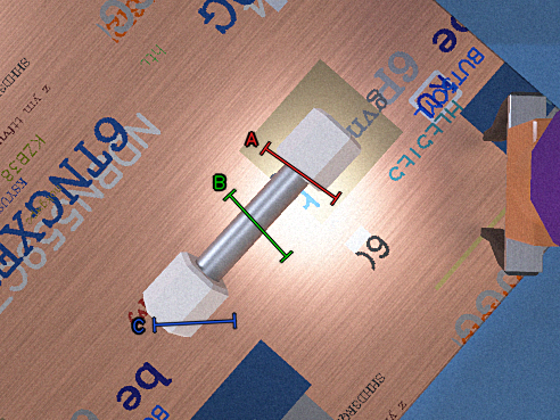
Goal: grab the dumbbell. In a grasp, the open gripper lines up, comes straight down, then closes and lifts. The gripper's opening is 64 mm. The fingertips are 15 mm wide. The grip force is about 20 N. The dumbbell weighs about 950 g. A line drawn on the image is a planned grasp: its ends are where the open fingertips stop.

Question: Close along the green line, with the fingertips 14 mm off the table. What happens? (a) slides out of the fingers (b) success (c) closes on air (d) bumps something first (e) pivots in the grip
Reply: b
